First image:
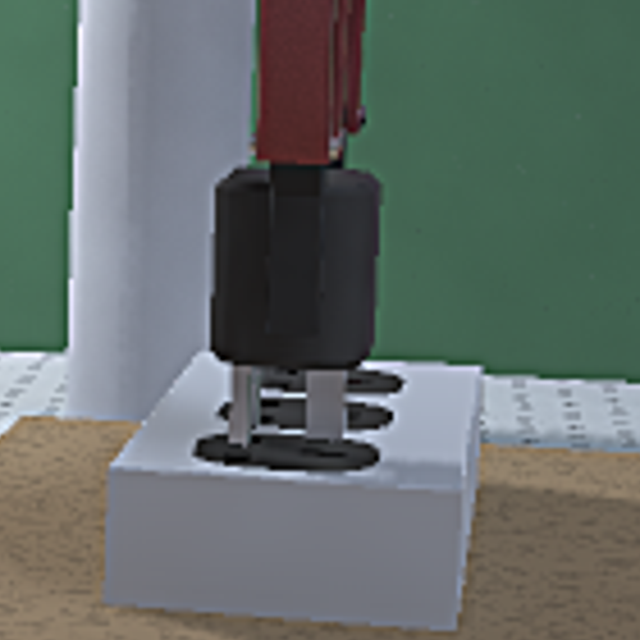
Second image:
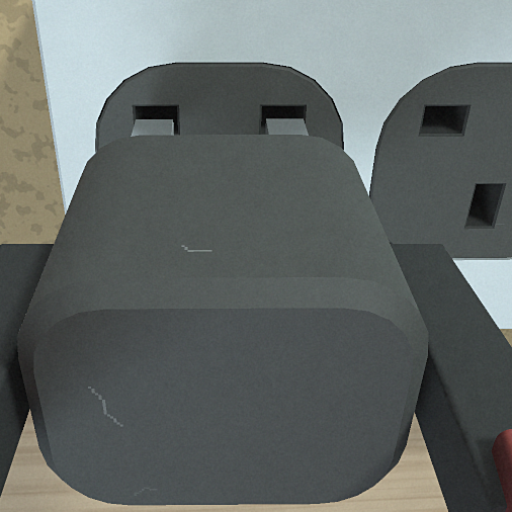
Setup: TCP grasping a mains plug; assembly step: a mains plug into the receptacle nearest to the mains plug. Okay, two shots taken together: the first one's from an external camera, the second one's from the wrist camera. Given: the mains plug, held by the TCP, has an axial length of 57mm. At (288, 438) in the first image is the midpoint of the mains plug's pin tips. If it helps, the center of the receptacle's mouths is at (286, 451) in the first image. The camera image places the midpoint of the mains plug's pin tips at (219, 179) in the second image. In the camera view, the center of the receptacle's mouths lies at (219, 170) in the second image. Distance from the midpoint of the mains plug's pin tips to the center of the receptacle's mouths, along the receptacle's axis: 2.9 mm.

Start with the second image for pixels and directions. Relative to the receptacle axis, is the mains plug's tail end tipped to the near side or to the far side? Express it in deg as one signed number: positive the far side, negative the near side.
0

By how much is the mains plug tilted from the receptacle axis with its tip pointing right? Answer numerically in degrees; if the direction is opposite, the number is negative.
0

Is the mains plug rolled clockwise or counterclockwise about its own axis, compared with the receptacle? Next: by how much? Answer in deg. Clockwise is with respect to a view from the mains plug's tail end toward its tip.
0°
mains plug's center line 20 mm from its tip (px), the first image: (292, 346)
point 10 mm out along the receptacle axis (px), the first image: (288, 405)
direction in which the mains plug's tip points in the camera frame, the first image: [-0.02, 0.99, 0.13]
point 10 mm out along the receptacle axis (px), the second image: (219, 196)
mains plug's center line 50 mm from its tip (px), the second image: (222, 372)
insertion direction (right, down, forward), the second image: [0.00, -0.56, 0.83]
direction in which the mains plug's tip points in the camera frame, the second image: [-0.01, -0.56, 0.83]
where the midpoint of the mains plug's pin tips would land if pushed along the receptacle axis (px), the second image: (219, 172)
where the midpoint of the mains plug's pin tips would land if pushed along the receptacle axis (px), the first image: (288, 451)

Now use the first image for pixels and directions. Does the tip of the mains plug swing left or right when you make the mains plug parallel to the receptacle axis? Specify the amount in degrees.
0°
